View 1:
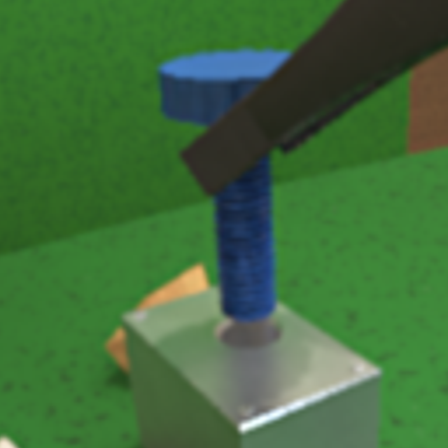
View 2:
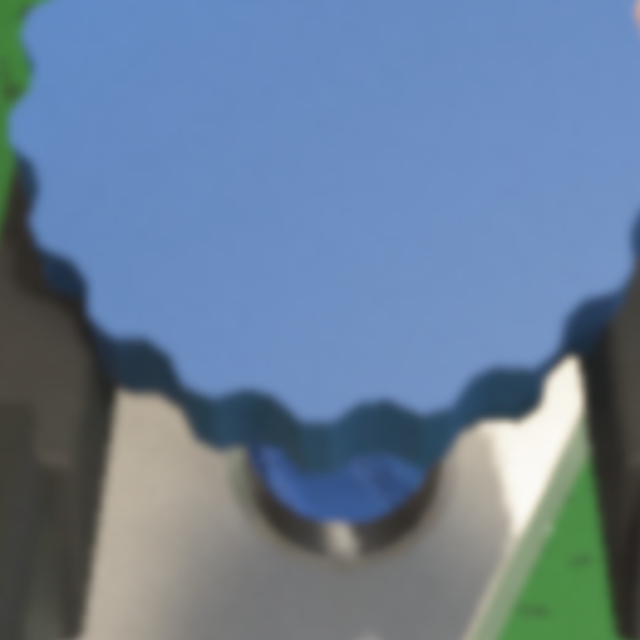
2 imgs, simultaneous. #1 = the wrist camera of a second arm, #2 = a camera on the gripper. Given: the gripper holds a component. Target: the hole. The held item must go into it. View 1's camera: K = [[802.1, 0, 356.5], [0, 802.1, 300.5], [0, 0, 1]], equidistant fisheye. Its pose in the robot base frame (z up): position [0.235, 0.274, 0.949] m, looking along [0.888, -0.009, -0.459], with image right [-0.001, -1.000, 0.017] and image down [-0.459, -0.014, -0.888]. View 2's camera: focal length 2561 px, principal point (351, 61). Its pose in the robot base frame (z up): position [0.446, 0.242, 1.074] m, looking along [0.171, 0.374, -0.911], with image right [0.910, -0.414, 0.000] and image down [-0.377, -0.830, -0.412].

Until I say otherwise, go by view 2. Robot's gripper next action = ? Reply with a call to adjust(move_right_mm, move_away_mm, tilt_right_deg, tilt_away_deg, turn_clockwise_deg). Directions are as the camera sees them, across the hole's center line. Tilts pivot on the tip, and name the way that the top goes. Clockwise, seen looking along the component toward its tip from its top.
adjust(0.0, -0.1, 0, 0, 0)
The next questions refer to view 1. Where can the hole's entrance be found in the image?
(249, 331)
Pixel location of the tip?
(248, 309)
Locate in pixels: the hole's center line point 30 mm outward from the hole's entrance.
(245, 251)
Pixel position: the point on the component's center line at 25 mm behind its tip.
(244, 241)
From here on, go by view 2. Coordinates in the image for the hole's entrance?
(343, 455)
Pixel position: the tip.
(343, 431)
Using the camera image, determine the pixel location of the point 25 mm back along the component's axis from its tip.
(343, 355)
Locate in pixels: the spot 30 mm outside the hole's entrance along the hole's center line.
(342, 368)
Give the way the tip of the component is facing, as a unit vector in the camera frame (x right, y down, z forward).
[0.00, 0.42, 0.91]
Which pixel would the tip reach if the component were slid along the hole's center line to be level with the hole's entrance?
(343, 454)
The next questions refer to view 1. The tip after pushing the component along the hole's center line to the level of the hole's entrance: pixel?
(249, 330)
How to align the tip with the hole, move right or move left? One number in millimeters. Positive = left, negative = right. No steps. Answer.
-0.1
